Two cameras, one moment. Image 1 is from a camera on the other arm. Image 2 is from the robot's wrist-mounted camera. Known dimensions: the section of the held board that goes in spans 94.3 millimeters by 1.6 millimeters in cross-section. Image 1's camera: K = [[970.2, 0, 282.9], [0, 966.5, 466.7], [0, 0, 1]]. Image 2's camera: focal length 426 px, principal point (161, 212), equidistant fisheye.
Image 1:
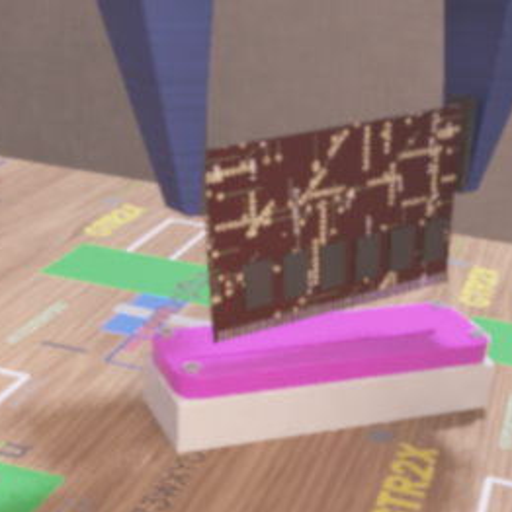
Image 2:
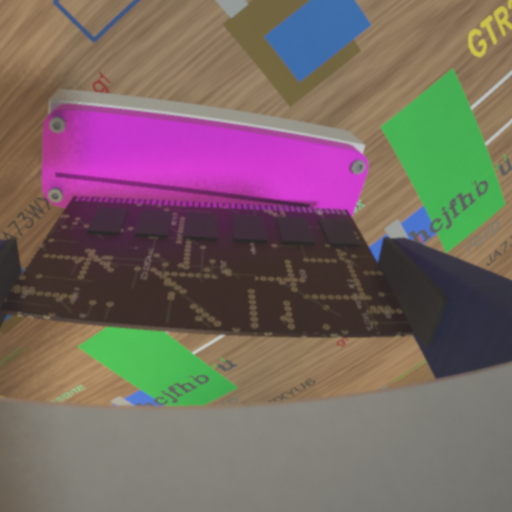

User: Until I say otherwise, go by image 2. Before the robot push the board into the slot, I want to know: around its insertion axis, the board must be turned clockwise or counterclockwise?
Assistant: Clockwise
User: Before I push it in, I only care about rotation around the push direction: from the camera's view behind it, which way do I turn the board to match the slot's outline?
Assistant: Clockwise
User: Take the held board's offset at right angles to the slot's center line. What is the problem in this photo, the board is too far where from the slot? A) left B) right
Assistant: B
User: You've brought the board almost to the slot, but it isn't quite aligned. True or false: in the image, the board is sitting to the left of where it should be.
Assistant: False
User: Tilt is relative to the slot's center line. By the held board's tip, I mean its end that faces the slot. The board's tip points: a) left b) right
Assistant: b
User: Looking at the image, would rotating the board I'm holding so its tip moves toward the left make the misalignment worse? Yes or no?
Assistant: No
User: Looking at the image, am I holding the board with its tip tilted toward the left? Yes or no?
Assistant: No
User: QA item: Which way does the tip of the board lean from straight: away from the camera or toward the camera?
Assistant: The tip leans 2.3° away from the camera.
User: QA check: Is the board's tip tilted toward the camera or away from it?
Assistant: The tip is tilted 2.3° away from the camera.
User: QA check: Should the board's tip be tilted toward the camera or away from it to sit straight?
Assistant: The tip should be tilted 2.3° toward the camera.
